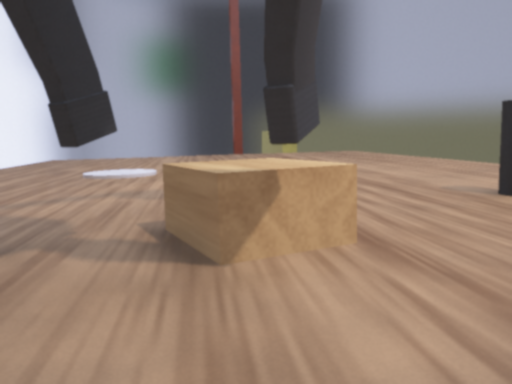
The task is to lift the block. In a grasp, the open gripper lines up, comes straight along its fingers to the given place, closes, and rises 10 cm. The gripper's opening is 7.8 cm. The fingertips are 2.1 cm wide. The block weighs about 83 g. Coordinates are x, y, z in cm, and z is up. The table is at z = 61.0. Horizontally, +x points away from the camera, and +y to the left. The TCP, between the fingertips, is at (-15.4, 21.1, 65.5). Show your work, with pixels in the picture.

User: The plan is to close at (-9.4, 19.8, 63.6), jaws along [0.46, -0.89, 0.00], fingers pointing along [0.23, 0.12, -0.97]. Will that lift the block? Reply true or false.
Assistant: Open fingertips: (149, 178) and (294, 169)
Their height above the table: 2.6 cm
Way in: clear.
The fingers overlap it by 0.9 cm from their tips.
Width at the pads: 5.9 cm
Once gripped, the pads press on it head-on.
Weight: about 83 g
Center of mass: (251, 200)
The pads can hold that.
Answer: true
